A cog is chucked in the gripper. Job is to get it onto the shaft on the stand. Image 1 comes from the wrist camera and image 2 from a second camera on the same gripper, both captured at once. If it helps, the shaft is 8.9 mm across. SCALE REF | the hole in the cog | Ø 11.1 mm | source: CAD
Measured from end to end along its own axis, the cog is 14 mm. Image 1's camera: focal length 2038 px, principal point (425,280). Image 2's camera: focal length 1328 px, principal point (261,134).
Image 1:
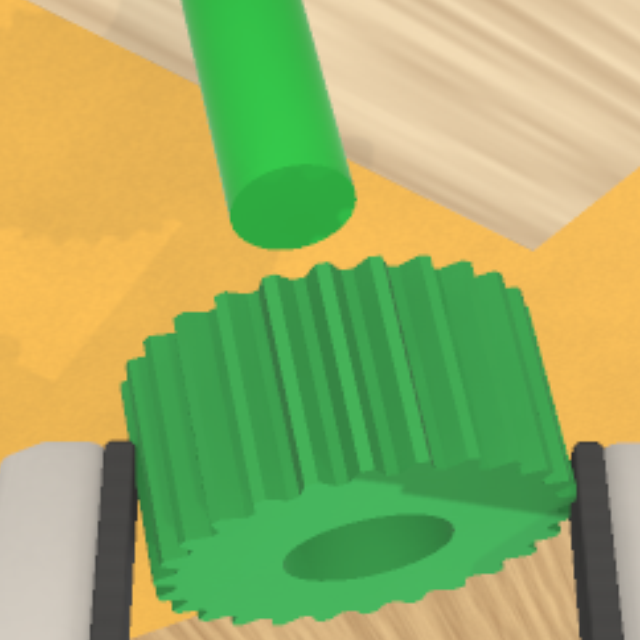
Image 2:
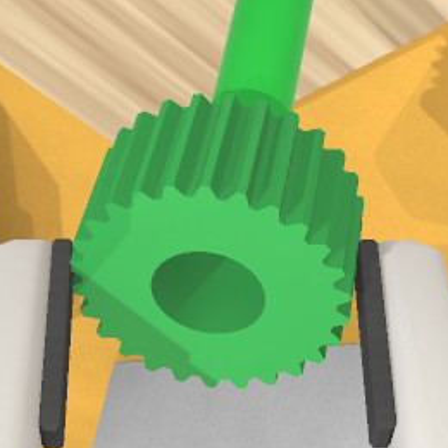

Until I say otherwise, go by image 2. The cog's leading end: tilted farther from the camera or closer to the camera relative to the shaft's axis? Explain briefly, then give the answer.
Leading end at (231,198)
10 mm back along its center line: (214,267)
If it were straight, that would be at (214,280)
The difference has a component of 11.0 px closer to the camera
At about 5.44 px/mm, that's 11.0 / 5.44 = 2.0 mm
Its rear end leans asin(2.0 / 10) = 12° that way, so its leading end points farther from the camera
Answer: farther

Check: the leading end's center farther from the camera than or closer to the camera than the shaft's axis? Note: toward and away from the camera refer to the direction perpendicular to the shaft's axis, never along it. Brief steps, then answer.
Image 2: leading end at (231,198), shaft at (250,115)
Image 1: leading end at (327,356), shaft at (293,208)
Let g be the gap along the axis, d the offset away from image 2's camera, and s the offset to the right in image 2
s ≈ -0.1 mm
In image 2 it looks 8.8 mm out along the axis: 0.78 g + 0.63 d = 8.8
In image 1 it looks 10.0 mm out along the axis: 0.77 g - 0.62 d - 0.16 s = 10.0
Solving: g = 12.1 mm, d = -1.0 mm
Answer: closer
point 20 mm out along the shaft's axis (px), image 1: (352,443)
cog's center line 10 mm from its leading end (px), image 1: (357,496)
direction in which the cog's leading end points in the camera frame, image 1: [-0.21, -0.88, 0.43]
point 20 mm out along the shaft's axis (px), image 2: (217,268)
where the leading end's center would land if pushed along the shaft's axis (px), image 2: (250,109)
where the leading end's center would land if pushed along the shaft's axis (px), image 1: (292,218)

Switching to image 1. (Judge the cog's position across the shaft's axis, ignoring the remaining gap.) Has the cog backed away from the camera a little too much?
Yes
